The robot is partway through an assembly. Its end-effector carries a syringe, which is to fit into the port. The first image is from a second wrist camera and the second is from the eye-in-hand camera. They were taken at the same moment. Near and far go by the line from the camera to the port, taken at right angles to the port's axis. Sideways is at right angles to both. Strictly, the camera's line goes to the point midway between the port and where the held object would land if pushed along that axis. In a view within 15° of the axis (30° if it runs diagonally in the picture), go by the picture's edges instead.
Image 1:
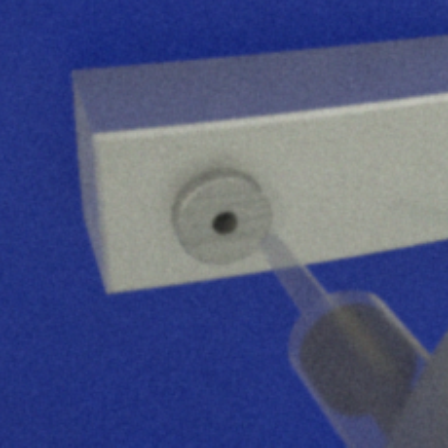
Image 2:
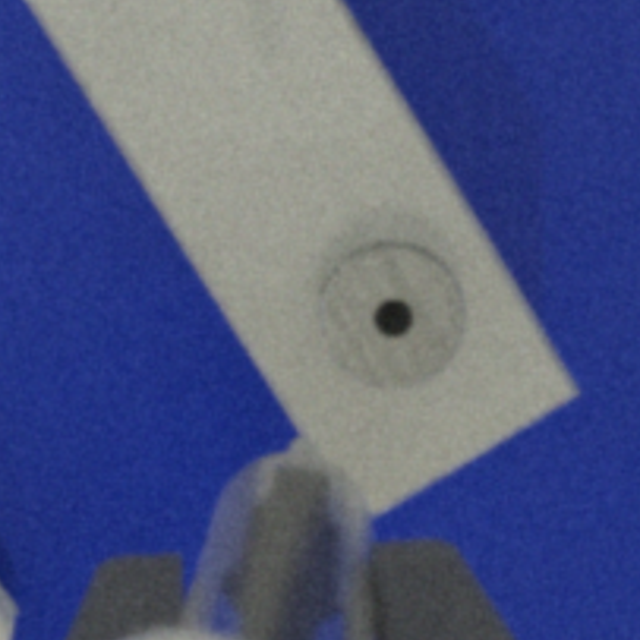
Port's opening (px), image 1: (225, 223)
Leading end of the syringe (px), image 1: (270, 244)
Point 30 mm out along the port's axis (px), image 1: (280, 323)
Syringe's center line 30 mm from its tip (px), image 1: (358, 361)
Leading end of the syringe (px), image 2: (303, 453)
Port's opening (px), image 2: (393, 318)
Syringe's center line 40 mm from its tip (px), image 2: (284, 590)
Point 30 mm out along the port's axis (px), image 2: (415, 374)
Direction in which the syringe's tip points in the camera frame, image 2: [0.12, -0.12, 0.99]
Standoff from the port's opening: 30 mm
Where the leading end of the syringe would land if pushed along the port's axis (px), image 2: (298, 386)
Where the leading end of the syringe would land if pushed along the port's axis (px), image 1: (216, 153)

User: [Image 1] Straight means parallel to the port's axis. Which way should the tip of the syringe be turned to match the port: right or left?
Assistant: Right

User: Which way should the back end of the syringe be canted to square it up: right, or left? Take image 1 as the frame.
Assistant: It should be canted left.

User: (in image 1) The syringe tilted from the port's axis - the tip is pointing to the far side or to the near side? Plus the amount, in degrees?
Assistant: Far side, 2 degrees

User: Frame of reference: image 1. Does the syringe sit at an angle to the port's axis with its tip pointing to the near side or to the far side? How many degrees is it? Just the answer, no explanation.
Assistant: Far side, 2 degrees

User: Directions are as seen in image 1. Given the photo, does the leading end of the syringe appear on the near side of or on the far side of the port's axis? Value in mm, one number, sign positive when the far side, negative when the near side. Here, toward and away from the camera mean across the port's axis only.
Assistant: -12

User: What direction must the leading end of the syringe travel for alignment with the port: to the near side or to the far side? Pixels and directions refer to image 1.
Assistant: Far side

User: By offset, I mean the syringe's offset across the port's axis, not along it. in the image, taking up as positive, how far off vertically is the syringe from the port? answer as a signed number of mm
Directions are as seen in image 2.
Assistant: -8 mm

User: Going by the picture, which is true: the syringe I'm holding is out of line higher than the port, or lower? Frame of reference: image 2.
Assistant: lower
